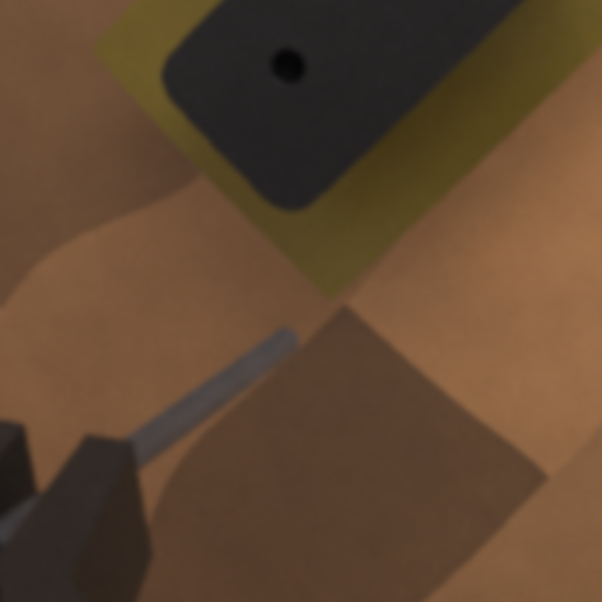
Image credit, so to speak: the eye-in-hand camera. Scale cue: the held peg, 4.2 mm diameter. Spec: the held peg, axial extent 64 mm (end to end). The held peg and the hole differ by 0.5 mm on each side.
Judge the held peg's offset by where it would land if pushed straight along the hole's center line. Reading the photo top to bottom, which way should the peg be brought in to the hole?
Toward the top
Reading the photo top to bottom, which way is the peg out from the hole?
Toward the bottom
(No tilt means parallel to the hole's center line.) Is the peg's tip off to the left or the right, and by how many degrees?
The right, 14°
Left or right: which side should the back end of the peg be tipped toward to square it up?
Right
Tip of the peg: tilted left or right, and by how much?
Right by 14°
